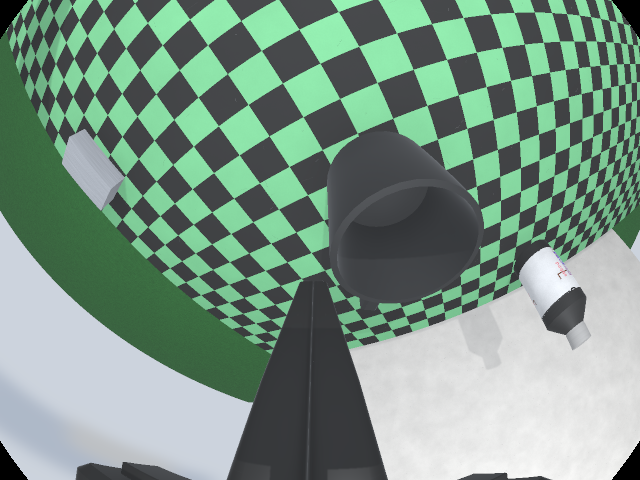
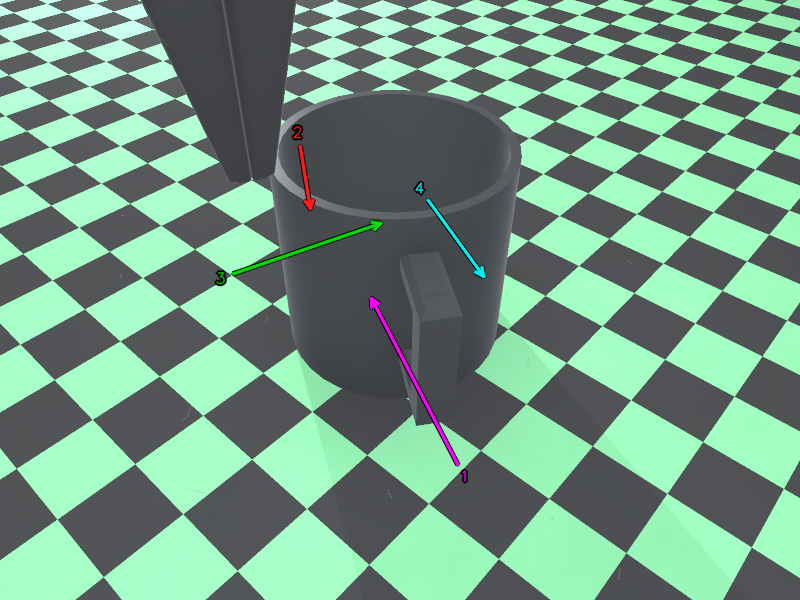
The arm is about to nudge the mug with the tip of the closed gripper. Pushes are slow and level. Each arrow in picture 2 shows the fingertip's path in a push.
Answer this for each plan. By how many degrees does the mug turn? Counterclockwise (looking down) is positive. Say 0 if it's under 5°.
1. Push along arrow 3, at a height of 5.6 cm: 0
